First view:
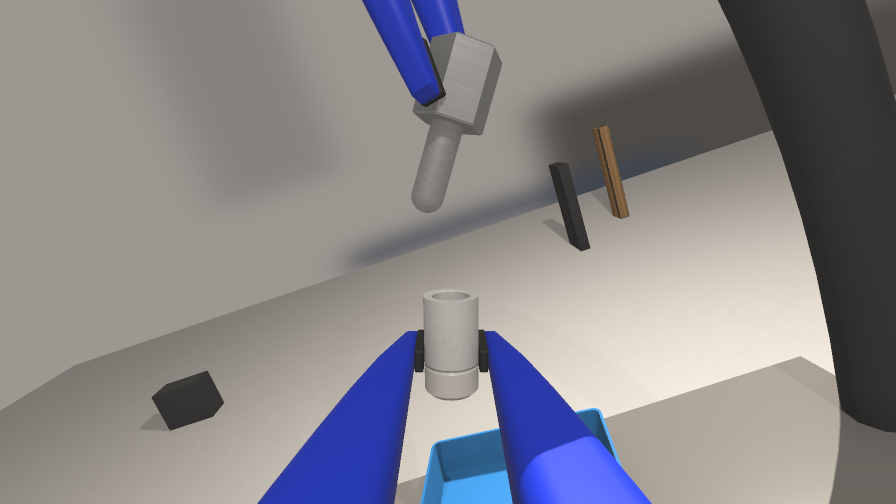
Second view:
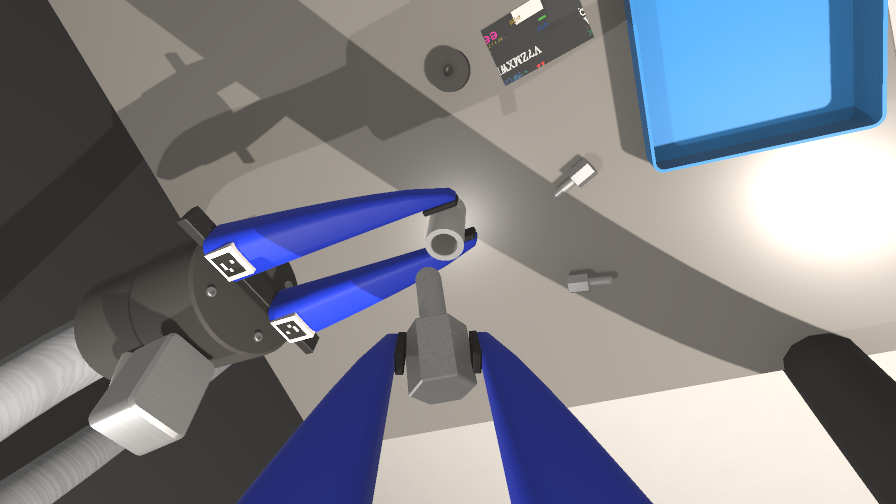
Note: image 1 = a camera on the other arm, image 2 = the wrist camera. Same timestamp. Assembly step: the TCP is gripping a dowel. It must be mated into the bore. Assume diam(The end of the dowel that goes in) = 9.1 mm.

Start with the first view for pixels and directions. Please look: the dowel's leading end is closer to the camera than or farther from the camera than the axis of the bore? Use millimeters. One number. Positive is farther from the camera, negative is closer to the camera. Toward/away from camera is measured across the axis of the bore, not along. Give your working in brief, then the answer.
The first view: tip at (423, 212), bore at (450, 295)
The second view: tip at (427, 269), bore at (444, 245)
Let g be the gap along the axis, d the offset away from the first view's camera, and s the offset to the right in the first view
s ≈ -7.4 mm
In the first view it looks 23.0 mm out along the axis: 0.97 g + 0.26 d + 0.01 s = 23.0
In the second view it looks -5.1 mm across the axis (right is positive): 0.84 d + 0.55 s = -5.1
Solving: g = 24.1 mm, d = -1.2 mm
=> -1.2
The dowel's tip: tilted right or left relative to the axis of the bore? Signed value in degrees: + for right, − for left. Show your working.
Tip at (423, 212)
30 mm back along its center line: (452, 105)
If it were straight, that would be at (421, 99)
The difference has a component of 31.7 px right
At about 3.71 px/mm, that's 31.7 / 3.71 = 8.5 mm
Its back end leans asin(8.5 / 30) = 16° that way, so its tip points left
=> -16
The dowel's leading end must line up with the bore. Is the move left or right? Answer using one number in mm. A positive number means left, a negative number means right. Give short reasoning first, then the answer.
Tip at (423, 212), bore at (450, 295)
Gap along the axis ≈ 24.2 mm
Pushed straight in, it lands at (425, 296)
Its miss has a component of 25.5 px left
Scale that way ≈ 3.47 px/mm
Offset = 25.5 / 3.47 = 7.3 mm
=> -7.3
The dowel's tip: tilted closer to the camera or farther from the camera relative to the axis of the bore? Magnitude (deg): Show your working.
If it were straight, the dowel would be seen about 86° from end-on
It's seen about 90° from end-on
Its back end leans 90 - 86 = 4° farther from the camera, so its tip points closer to the camera
=> Closer, 4°
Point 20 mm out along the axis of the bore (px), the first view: (449, 226)
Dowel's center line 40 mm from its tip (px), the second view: (440, 373)
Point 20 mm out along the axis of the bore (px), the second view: (440, 275)
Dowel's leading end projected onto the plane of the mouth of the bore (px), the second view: (433, 232)
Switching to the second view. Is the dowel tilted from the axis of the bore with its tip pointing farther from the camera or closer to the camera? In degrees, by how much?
Closer, 11°
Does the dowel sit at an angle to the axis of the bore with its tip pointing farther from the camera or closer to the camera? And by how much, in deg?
Closer, 11°
